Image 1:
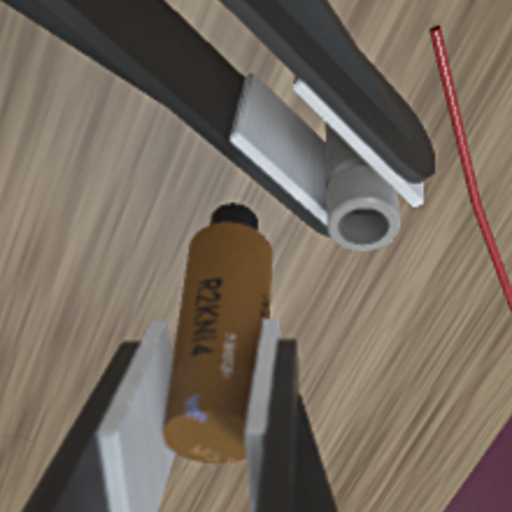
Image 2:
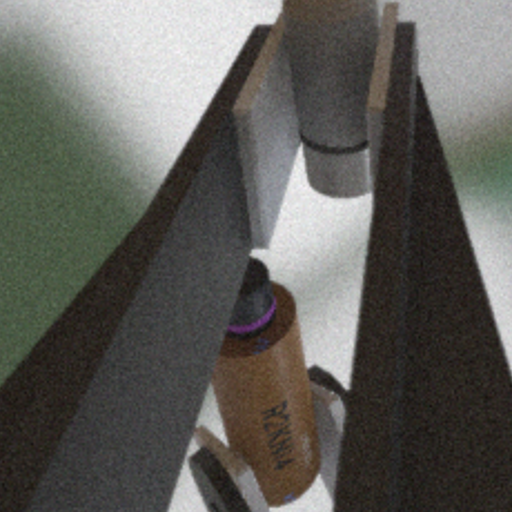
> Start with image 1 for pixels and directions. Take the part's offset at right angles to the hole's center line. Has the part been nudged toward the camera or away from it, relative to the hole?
Toward it
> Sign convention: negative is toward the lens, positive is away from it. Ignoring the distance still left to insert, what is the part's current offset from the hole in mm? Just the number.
-3.7
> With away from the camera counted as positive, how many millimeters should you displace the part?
3.7 mm
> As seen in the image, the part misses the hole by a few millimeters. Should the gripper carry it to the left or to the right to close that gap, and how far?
To the right, 23.7 mm
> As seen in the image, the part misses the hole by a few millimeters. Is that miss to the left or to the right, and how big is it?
To the left, 23.7 mm
